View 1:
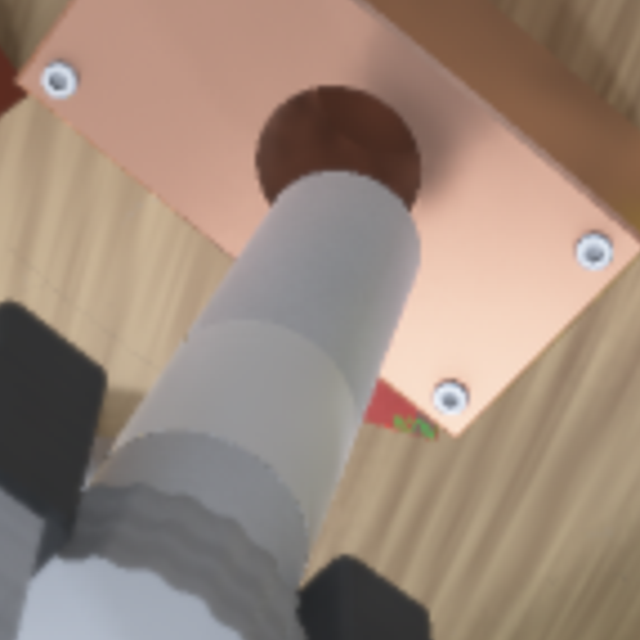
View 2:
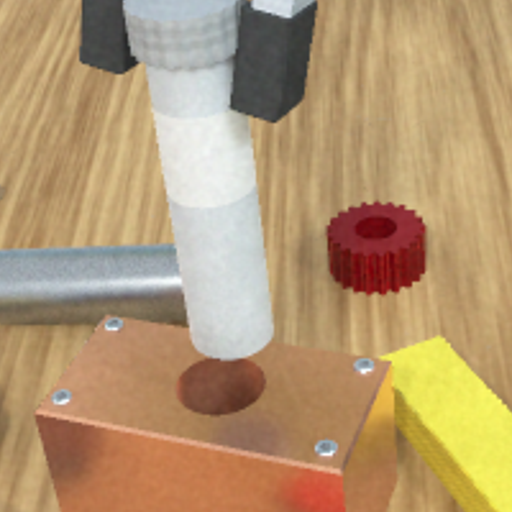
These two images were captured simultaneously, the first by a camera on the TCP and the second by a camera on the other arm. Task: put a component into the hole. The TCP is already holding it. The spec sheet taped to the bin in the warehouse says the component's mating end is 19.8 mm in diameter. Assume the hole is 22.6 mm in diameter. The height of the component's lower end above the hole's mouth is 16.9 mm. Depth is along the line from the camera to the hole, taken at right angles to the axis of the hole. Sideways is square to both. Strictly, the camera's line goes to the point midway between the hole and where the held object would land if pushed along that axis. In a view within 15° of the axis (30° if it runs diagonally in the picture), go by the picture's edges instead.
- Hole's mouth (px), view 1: (337, 167)
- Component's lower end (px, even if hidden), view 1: (342, 244)
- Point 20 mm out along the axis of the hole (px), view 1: (304, 223)
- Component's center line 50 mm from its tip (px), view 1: (238, 448)
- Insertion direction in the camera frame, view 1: [0.17, -0.39, 0.90]
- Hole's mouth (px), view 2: (220, 384)
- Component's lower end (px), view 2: (232, 335)
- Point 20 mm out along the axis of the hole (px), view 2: (210, 321)
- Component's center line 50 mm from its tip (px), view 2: (207, 155)
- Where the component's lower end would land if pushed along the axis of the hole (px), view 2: (240, 389)
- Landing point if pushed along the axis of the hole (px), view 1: (367, 196)

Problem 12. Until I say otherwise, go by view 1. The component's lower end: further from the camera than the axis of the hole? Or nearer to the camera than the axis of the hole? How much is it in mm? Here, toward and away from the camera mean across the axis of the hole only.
Further, 1.5 mm

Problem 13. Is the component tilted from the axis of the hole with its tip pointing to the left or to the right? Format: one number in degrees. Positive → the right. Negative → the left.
0
